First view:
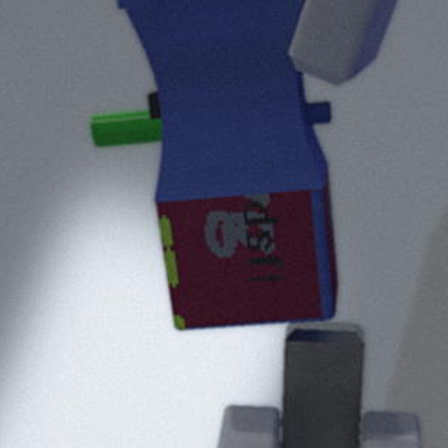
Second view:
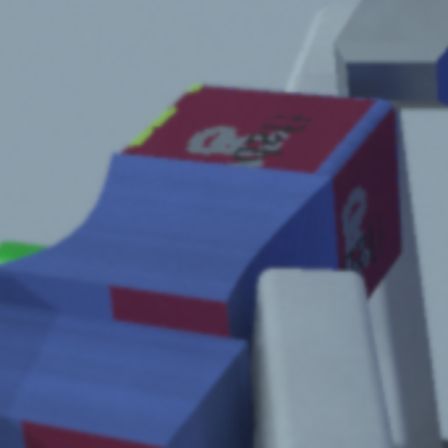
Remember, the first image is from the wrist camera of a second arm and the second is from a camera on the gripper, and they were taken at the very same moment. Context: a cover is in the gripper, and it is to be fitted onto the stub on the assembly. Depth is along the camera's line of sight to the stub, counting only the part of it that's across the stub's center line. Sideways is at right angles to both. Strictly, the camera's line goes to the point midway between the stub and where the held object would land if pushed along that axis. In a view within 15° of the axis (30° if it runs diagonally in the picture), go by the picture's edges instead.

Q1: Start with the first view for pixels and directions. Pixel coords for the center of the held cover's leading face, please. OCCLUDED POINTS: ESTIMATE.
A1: x=260, y=306

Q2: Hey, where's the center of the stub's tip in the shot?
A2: x=325, y=325

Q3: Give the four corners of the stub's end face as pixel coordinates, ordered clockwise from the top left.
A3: x=295, y=319, x=355, y=322, x=355, y=331, x=294, y=328

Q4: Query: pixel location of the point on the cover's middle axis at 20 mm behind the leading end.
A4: x=238, y=125

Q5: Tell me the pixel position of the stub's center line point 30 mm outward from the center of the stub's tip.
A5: x=337, y=62

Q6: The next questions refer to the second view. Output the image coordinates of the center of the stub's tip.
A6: x=391, y=81

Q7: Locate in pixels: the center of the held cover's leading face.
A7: x=295, y=169

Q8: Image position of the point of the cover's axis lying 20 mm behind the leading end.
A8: x=192, y=285

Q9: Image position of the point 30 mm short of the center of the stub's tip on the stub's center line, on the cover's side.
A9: x=300, y=249

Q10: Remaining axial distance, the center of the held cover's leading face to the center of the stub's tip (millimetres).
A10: 3.8 mm

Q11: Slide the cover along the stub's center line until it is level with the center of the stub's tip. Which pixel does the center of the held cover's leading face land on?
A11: x=307, y=150

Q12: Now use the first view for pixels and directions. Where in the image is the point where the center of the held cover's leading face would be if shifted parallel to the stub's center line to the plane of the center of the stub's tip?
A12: x=259, y=339

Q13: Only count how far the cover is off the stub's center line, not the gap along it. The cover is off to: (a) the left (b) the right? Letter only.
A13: a

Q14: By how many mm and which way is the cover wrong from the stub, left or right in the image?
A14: 7.5 mm left

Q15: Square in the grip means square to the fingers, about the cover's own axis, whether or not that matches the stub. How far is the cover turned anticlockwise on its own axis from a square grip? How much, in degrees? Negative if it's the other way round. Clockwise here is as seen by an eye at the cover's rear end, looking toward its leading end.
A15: 9.5

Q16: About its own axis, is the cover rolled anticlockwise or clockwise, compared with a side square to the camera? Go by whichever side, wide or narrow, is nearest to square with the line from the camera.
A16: clockwise

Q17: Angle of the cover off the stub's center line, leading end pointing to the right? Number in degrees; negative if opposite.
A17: 7.6

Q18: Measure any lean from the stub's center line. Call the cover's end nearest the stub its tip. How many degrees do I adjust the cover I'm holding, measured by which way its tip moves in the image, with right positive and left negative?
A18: -7.6°

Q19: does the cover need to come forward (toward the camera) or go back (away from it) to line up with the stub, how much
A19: back, 5.8 mm

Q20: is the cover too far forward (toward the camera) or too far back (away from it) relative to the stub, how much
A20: too far forward, 5.8 mm
